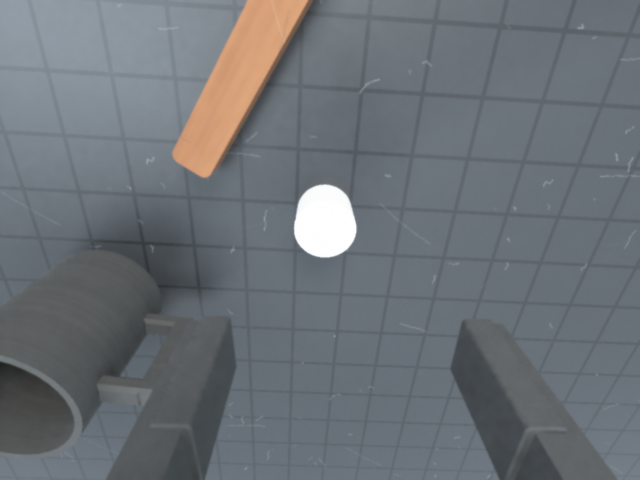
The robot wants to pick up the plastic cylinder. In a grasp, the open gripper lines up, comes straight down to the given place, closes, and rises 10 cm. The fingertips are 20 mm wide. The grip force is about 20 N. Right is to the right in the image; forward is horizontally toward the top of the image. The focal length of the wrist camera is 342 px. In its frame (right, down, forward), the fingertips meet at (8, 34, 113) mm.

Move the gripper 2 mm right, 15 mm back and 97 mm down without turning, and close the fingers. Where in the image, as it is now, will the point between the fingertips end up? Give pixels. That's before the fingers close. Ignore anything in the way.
(336, 248)

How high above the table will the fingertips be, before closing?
9 mm

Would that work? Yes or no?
No
